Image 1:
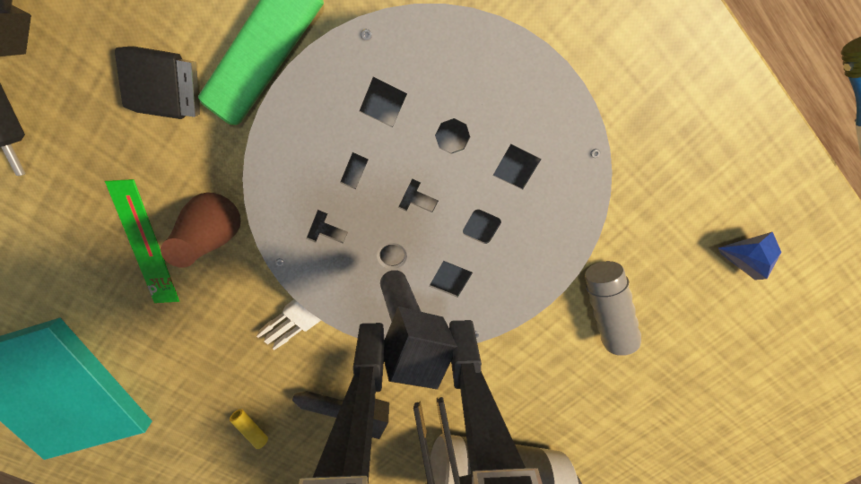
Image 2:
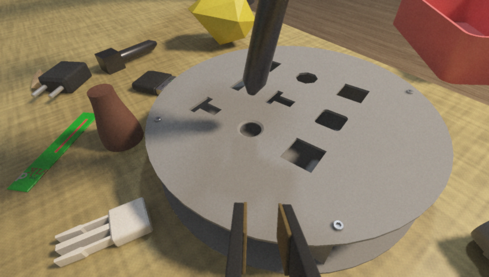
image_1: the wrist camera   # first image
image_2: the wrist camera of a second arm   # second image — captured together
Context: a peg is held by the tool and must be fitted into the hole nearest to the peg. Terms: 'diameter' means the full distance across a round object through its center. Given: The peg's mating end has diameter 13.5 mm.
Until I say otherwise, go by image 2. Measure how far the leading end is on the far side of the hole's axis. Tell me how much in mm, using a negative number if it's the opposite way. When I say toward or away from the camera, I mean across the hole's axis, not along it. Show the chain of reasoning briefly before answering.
Image 2: leading end at x=251, y=93, hole at x=250, y=128
Image 1: leading end at x=390, y=275, hole at x=391, y=256
Let g be the gap along the axis, d the offset away from image 2's camera, and s the offset to the right in image 2
s ≈ 0.9 mm
In image 2 it looks 20.3 mm out along the axis: 0.75 g + 0.67 d = 20.3
In image 1 it looks 9.7 mm out along the axis: 0.49 g - 0.83 d - 0.26 s = 9.7
Solving: g = 24.7 mm, d = 2.6 mm
Final answer: 2.6
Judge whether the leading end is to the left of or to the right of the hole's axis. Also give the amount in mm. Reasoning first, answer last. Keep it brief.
Leading end at x=251, y=93, hole at x=250, y=128
Gap along the axis ≈ 24.9 mm
Pushed straight in, it lands at x=251, y=125
Its miss has a component of 1.4 px to the right
Scale that way ≈ 1.56 px/mm
Offset = 1.4 / 1.56 = 0.9 mm
Final answer: 0.9 mm right
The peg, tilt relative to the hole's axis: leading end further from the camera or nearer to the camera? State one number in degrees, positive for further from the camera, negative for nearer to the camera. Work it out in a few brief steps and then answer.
Leading end at x=251, y=93
30 mm back along its center line: x=263, y=41
If it were straight, that would be at x=250, y=41
The difference has a component of 0.9 px further from the camera
At about 0.85 px/mm, that's 0.9 / 0.85 = 1.1 mm
Its rear end leans asin(1.1 / 30) = 2° that way, so its leading end points nearer to the camera
Final answer: -2
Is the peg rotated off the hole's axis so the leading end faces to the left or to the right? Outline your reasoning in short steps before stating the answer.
Leading end at x=251, y=93
30 mm back along its center line: x=263, y=41
If it were straight, that would be at x=250, y=41
The difference has a component of 13.0 px to the right
At about 2.03 px/mm, that's 13.0 / 2.03 = 6.4 mm
Its rear end leans asin(6.4 / 30) = 12° that way, so its leading end points to the left
Final answer: Left
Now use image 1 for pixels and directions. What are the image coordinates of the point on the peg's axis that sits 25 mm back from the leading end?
x=399, y=299
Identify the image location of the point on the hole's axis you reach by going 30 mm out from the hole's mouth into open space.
x=389, y=285
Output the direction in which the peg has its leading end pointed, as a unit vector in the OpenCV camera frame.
[-0.25, -0.37, 0.90]
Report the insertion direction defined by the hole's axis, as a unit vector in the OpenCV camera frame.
[-0.04, -0.46, 0.89]
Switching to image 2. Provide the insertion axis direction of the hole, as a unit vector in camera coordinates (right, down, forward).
[0.03, 0.72, 0.69]
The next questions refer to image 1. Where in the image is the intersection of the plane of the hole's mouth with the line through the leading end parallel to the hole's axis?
x=392, y=251
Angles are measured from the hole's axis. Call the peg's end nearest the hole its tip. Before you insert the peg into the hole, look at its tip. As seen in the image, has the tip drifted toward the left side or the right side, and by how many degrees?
The left side, 11 degrees
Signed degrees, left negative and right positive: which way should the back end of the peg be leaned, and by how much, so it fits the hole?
-11°
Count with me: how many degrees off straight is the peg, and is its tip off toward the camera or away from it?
6 degrees, away from the camera.
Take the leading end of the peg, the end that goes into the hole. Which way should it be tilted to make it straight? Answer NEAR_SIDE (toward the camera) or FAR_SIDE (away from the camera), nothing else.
NEAR_SIDE
